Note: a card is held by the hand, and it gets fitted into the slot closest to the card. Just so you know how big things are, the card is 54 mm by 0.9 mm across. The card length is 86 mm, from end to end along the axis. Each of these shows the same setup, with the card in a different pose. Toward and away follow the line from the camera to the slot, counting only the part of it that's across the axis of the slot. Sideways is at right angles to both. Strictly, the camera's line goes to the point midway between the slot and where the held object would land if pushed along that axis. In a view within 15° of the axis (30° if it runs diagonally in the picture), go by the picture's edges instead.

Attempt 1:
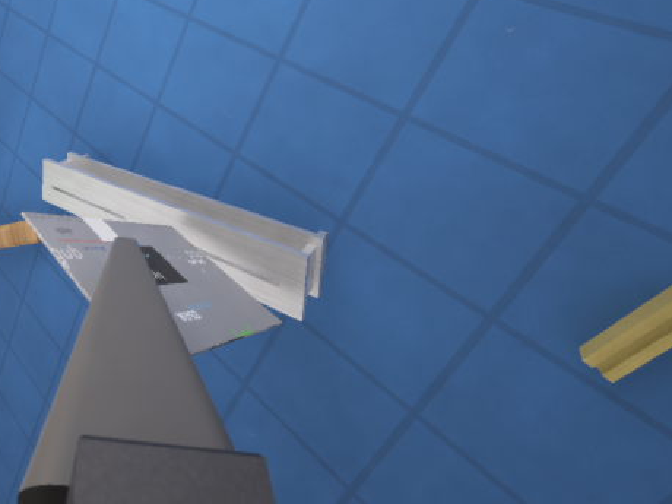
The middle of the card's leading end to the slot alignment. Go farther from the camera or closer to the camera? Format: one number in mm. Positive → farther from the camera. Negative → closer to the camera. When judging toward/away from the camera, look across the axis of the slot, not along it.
4.1

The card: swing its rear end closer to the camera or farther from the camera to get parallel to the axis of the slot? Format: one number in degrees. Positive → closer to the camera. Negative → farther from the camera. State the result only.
-17

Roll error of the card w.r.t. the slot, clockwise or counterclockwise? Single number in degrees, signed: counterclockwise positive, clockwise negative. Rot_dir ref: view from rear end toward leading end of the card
-17

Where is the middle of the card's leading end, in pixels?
[220, 269]

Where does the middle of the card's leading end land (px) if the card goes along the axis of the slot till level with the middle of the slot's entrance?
[227, 262]

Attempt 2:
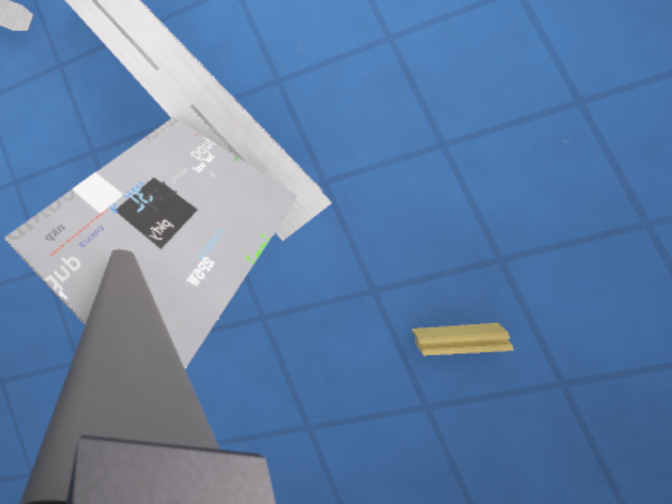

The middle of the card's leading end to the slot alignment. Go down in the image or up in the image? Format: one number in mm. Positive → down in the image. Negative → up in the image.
2.7

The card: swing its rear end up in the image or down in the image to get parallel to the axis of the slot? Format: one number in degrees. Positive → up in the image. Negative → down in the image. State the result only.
19

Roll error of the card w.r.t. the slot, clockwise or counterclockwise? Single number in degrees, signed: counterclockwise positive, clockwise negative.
22

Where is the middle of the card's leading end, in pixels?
[230, 153]

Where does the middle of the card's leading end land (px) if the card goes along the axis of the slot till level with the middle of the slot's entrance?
[230, 148]

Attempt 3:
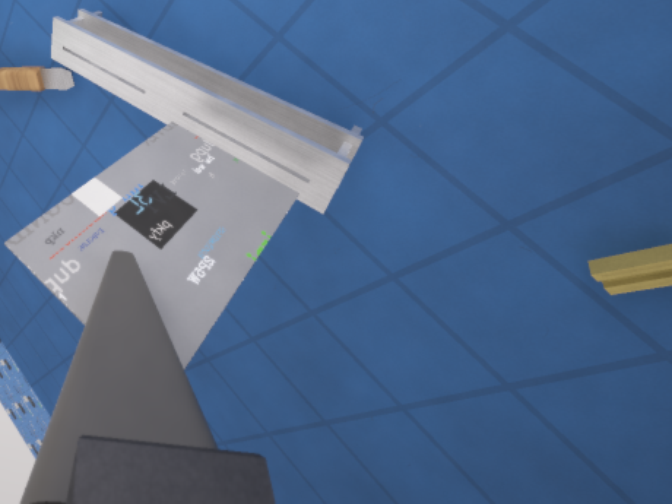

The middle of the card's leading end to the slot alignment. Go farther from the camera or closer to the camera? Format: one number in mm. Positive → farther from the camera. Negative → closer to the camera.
0.0

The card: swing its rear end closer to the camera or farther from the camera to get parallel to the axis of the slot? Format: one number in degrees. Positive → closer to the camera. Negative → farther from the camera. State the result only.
0

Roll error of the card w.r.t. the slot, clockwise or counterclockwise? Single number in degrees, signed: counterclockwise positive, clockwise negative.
0

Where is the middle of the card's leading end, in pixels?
[230, 154]

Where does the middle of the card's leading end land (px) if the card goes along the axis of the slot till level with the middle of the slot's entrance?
[240, 144]
